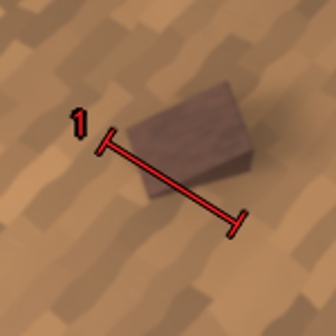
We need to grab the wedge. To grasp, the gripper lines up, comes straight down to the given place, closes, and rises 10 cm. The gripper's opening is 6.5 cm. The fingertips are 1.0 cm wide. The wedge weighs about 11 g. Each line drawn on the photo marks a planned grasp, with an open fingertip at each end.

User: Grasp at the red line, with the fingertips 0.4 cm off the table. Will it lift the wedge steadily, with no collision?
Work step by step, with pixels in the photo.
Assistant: Open fingertips: (105, 141) and (237, 224)
Way in: clear.
The fingers overlap it by 0.7 cm from their tips.
They meet a corner or a slope.
That's too steep for friction to hold.
Answer: No.
